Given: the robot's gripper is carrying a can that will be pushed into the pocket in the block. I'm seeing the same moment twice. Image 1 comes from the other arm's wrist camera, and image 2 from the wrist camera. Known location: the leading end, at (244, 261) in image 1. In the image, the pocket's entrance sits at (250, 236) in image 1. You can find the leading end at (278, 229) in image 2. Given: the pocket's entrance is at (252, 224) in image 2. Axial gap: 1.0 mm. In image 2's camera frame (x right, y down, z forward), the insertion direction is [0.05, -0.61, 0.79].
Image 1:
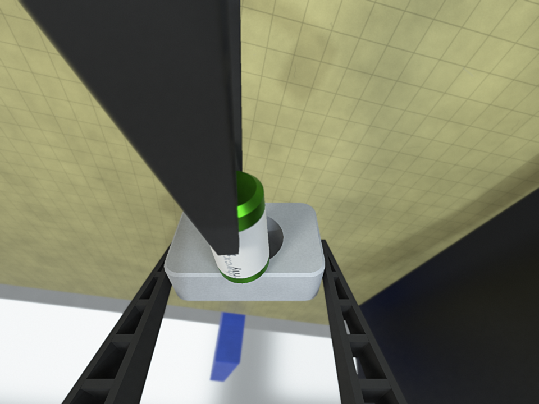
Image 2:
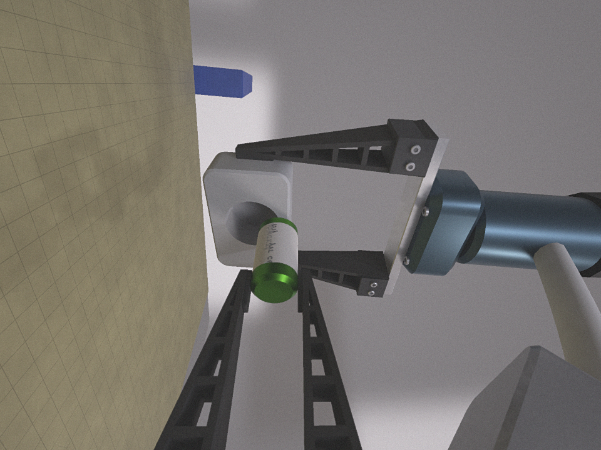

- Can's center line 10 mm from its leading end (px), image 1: (241, 247)
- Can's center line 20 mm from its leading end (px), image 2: (276, 257)
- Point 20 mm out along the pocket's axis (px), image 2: (245, 250)
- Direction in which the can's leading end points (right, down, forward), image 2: [-0.01, -0.65, 0.76]
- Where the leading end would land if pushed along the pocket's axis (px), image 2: (278, 228)
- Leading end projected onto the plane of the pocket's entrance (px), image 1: (244, 263)
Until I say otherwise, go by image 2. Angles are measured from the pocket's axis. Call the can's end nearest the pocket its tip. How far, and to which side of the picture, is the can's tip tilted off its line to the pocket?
4° to the left
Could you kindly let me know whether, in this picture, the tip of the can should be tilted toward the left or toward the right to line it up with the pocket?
The tip should be tilted toward the right.
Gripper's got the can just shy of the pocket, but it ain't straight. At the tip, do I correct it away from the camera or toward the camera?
Away
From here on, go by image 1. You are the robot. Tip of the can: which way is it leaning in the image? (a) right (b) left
a
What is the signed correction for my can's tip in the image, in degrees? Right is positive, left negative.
-3°
